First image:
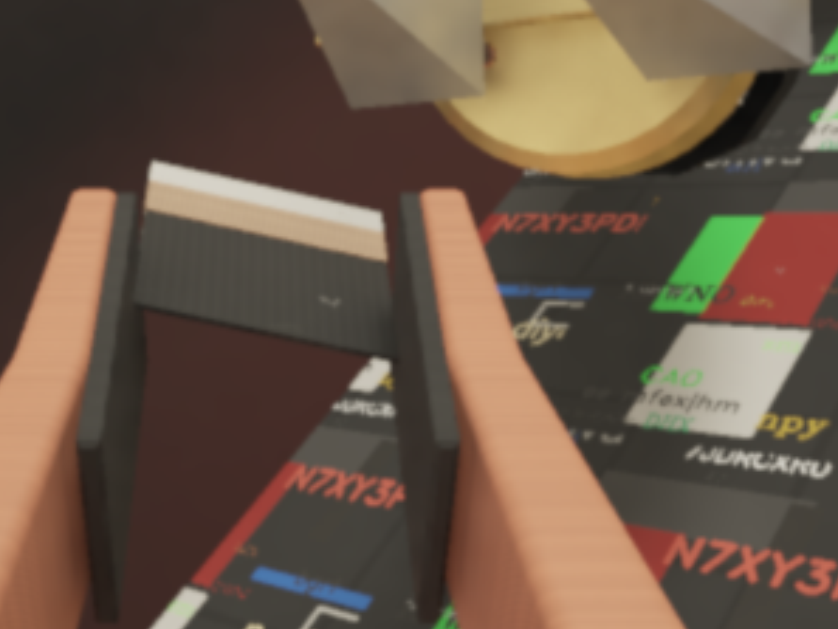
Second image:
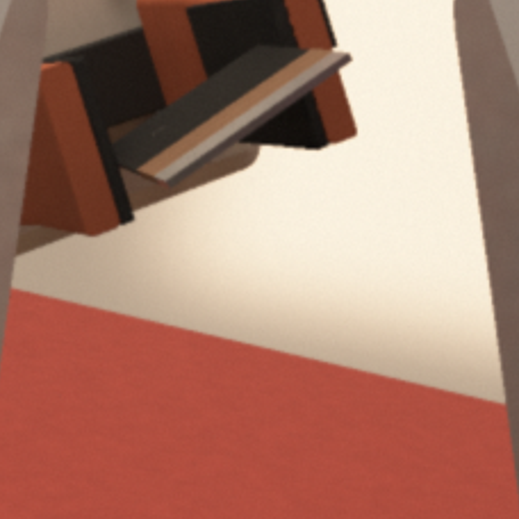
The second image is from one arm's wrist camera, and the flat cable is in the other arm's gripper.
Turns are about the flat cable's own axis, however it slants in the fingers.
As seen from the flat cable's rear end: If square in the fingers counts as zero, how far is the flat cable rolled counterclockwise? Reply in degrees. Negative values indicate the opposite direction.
-14.5
